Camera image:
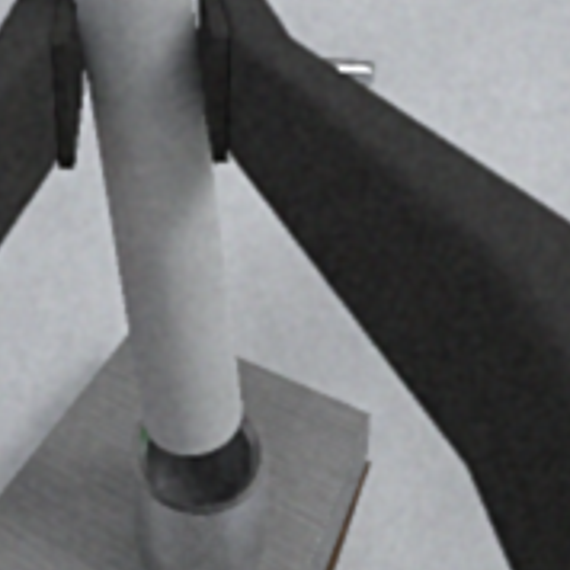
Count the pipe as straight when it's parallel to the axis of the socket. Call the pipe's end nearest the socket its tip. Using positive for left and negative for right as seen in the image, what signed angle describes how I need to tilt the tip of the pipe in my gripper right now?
6°
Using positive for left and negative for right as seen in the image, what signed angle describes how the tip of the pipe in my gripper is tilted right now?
-6°
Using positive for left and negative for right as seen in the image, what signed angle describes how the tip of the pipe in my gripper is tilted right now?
-6°
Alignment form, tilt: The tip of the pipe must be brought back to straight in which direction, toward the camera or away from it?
The tip must be brought back 3° away from the camera.
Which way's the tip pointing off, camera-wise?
Toward the camera.
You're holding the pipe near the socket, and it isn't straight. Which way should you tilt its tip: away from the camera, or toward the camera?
away
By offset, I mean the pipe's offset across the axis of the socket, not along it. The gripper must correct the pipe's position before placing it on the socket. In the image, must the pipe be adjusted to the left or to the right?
To the right
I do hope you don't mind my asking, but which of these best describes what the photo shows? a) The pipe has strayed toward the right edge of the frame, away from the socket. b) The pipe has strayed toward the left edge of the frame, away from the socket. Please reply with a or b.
b
